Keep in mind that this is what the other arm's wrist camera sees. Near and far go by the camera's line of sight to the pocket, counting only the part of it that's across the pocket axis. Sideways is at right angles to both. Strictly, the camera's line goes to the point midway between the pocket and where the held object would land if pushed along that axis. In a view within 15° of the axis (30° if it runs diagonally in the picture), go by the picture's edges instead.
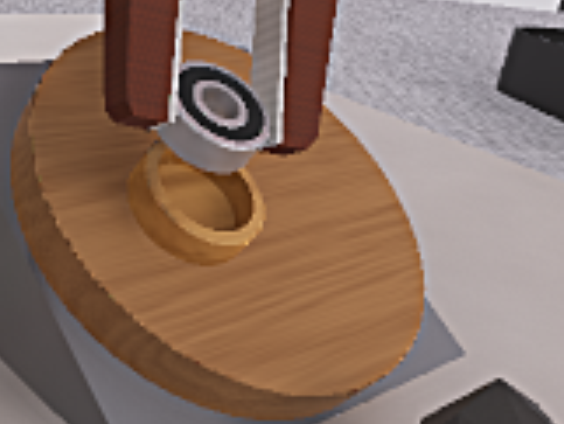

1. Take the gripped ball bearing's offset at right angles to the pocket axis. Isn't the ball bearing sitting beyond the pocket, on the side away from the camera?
No

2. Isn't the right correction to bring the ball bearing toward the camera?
No

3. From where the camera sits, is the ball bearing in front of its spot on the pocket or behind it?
in front

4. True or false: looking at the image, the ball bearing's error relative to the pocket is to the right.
False
